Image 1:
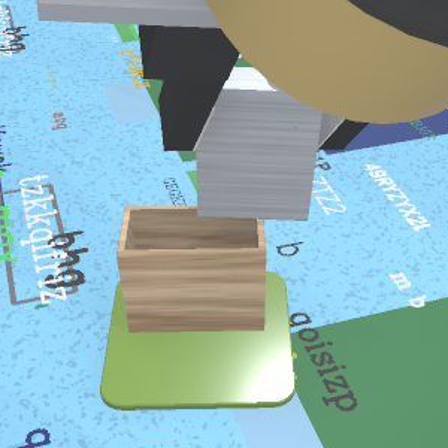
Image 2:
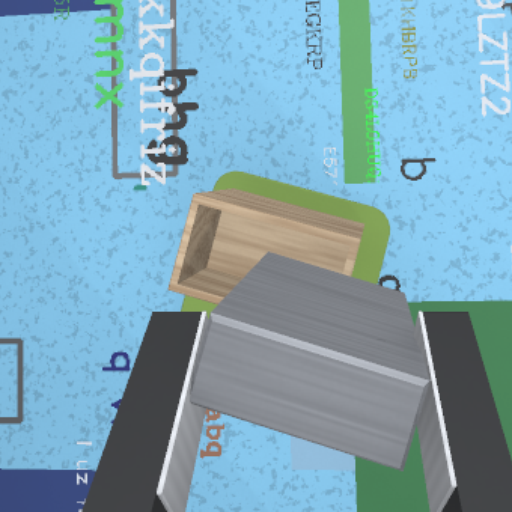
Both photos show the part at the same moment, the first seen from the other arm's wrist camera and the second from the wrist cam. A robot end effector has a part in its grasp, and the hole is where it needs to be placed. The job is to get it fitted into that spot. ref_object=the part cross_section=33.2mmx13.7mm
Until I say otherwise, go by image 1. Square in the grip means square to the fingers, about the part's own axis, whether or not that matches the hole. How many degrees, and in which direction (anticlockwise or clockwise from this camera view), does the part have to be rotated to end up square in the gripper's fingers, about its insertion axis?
15°, anticlockwise
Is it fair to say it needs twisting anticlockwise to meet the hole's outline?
Yes
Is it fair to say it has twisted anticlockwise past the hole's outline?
No
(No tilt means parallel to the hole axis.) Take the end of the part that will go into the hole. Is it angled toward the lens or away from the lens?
Away from the lens
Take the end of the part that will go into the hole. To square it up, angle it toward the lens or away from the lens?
Toward the lens
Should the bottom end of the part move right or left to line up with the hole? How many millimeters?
Left, 18.9 mm
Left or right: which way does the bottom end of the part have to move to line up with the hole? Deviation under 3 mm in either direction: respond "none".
Left
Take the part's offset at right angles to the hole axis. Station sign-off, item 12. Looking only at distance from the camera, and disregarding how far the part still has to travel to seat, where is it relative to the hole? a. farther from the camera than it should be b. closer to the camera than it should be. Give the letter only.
b
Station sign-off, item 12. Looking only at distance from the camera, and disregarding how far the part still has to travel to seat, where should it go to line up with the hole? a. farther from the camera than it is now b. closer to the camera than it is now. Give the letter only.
a
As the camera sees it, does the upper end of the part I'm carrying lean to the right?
Yes
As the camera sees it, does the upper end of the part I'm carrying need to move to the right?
No
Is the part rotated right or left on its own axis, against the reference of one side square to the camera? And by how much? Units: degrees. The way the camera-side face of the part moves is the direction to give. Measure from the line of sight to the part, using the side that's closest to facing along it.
Right, 2°
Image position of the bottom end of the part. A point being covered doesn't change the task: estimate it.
[252, 206]
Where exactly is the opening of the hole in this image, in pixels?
[192, 228]
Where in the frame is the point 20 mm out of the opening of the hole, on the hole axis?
[188, 171]
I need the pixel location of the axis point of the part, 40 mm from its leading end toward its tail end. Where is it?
[260, 80]
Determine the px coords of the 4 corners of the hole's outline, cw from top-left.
[130, 209], [256, 207], [258, 247], [124, 250]
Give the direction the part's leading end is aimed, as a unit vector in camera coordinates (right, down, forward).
[-0.04, 0.66, 0.75]
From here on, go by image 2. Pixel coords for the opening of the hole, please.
[262, 265]
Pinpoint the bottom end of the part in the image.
[328, 298]
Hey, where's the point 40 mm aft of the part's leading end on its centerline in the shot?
[305, 392]
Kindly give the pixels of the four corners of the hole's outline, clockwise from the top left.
[198, 204], [349, 245], [328, 328], [177, 284]
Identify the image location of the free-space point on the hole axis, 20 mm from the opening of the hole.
[237, 285]
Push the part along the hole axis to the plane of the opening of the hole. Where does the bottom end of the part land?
[331, 289]
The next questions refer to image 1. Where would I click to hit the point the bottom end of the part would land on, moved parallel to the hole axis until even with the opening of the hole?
[252, 229]
